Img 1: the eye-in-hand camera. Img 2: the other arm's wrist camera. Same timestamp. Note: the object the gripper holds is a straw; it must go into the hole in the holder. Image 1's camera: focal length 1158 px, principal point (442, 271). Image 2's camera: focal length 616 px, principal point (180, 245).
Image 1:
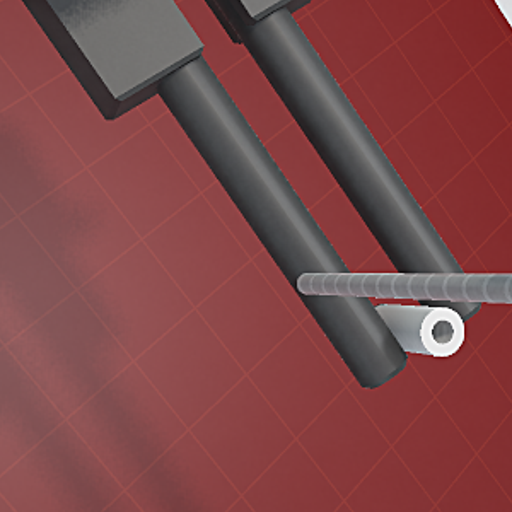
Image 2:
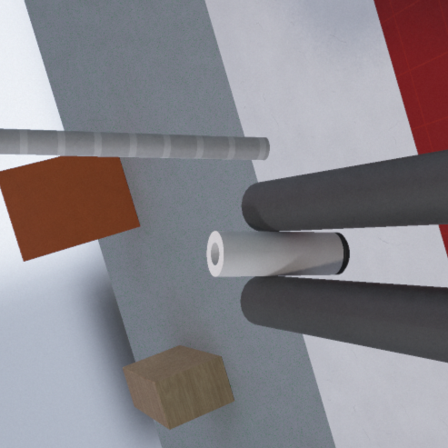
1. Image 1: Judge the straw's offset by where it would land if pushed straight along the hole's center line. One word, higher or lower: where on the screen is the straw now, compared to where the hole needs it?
higher

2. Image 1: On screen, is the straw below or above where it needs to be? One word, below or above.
above

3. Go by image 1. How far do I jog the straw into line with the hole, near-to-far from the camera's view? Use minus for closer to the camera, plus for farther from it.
+32.4 mm

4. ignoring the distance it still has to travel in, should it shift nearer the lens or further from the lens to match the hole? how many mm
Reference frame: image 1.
further from the lens, 32.4 mm

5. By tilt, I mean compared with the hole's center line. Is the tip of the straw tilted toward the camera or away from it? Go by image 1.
toward

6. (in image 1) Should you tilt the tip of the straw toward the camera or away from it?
away
